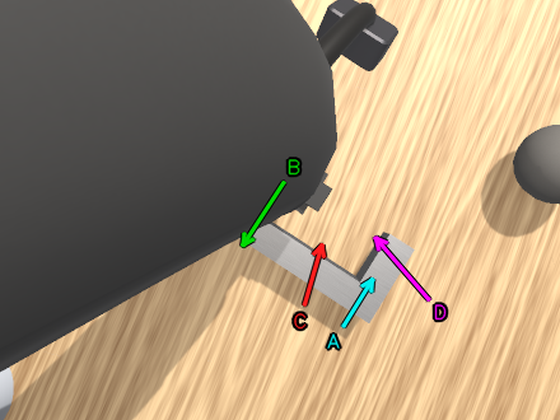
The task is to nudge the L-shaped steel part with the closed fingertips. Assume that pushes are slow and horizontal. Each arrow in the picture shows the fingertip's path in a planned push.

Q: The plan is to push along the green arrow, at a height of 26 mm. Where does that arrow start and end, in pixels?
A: From (283, 182) to (243, 245)

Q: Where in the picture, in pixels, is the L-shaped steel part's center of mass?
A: (328, 263)

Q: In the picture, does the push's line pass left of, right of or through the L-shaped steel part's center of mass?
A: Left of it

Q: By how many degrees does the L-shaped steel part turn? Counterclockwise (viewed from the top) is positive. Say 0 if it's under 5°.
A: 22
